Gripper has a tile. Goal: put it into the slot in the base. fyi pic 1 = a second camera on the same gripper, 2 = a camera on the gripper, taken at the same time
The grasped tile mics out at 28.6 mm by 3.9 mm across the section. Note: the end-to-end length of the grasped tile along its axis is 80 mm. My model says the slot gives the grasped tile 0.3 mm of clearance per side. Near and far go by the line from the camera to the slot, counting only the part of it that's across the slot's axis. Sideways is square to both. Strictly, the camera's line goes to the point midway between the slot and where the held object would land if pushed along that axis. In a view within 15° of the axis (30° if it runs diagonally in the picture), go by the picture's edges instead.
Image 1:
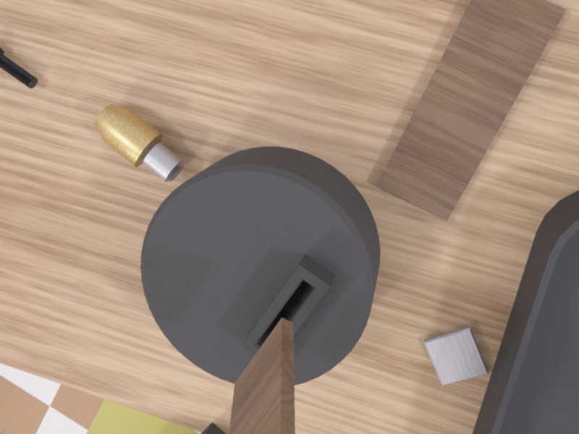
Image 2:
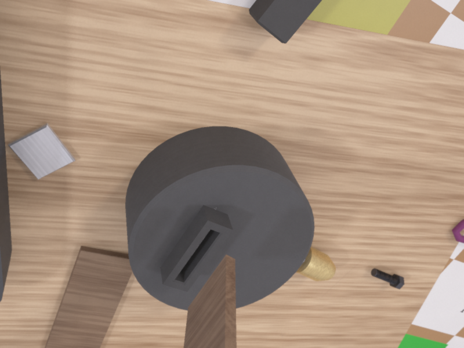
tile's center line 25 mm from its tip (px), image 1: (260, 411)
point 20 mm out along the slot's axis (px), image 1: (270, 345)
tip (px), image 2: (211, 283)
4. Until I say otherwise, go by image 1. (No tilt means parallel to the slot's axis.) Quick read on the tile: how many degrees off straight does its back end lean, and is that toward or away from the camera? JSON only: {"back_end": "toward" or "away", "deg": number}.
{"back_end": "away", "deg": 3}
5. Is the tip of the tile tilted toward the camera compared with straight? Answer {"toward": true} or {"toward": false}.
{"toward": true}
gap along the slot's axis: 19.0 mm
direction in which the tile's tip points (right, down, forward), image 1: [0.00, -0.42, 0.91]
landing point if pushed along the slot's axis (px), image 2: (202, 250)
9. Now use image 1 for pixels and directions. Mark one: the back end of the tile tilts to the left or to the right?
right
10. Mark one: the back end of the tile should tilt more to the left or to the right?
left
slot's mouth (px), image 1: (284, 317)
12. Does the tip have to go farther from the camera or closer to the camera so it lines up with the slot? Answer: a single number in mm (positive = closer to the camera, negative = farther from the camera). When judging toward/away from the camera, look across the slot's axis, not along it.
4.2
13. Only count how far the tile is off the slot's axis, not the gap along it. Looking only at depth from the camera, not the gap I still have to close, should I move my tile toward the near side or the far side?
Toward the near side.
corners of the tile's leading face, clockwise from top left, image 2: (226, 254), (235, 258), (196, 311), (188, 307)
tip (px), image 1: (263, 353)
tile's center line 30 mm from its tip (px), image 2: (207, 340)
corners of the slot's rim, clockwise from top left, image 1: (302, 280), (314, 288), (266, 352), (255, 344)
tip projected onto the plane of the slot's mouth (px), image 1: (277, 326)
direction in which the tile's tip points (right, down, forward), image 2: [0.00, -0.42, 0.91]
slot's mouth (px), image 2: (197, 257)
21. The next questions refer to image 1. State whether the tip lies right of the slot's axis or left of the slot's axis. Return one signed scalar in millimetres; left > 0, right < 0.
0.8
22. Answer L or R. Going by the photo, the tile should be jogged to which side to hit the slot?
R
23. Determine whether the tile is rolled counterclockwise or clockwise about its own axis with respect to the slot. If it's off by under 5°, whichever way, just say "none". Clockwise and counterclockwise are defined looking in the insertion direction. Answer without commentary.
none
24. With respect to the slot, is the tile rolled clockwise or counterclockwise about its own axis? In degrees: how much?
counterclockwise, 1°
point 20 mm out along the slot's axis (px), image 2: (205, 293)
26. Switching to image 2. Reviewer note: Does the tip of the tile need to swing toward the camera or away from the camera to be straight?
The tip needs to swing 10° toward the camera.
